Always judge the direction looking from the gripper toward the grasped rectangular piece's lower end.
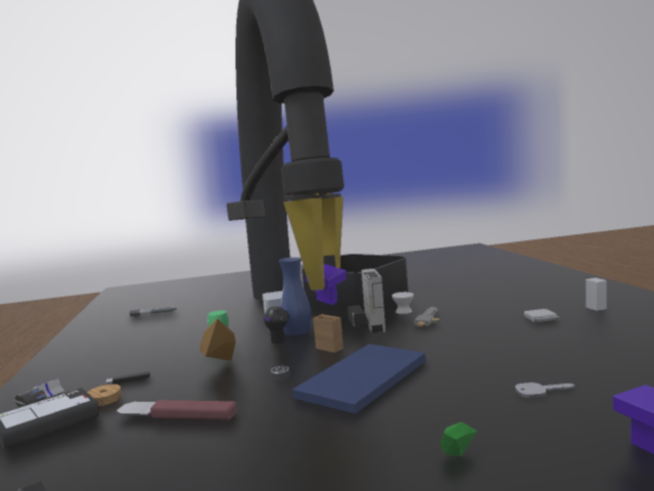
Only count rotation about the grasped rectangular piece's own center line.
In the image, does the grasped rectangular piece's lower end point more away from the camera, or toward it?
Away
